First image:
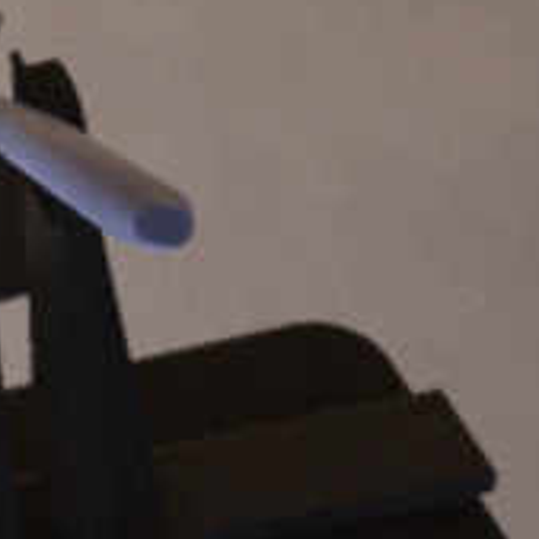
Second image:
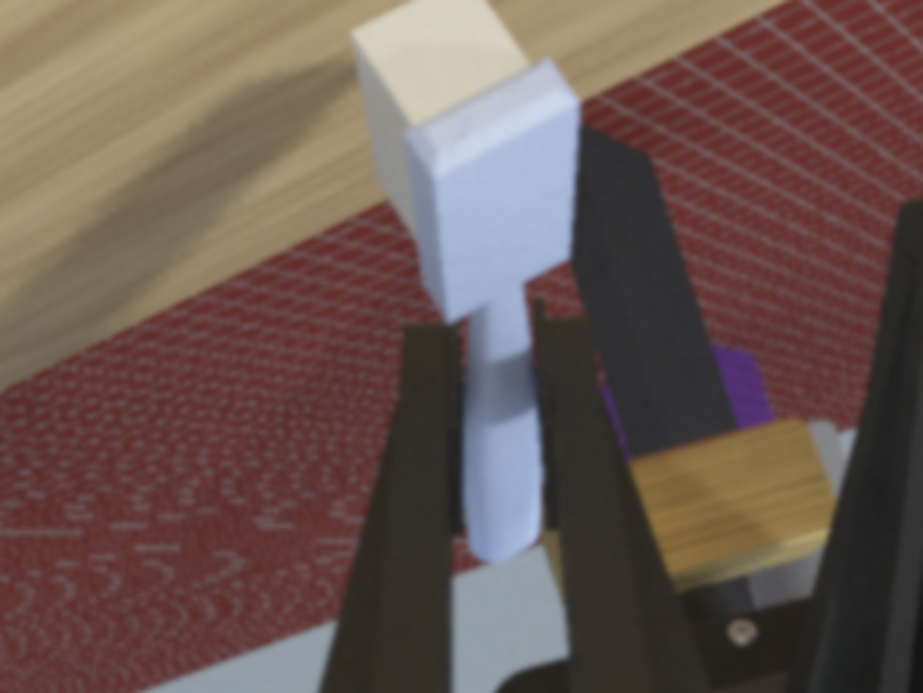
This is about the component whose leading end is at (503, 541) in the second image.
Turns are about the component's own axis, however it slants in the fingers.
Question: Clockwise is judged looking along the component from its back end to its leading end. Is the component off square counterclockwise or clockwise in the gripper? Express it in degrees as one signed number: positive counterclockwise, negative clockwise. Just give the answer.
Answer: 29
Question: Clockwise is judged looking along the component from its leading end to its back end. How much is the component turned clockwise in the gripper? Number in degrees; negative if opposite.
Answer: 29
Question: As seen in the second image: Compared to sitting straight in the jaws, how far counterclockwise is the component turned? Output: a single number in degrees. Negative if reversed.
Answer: 29
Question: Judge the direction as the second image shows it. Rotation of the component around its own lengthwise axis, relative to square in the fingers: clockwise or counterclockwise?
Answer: Counterclockwise
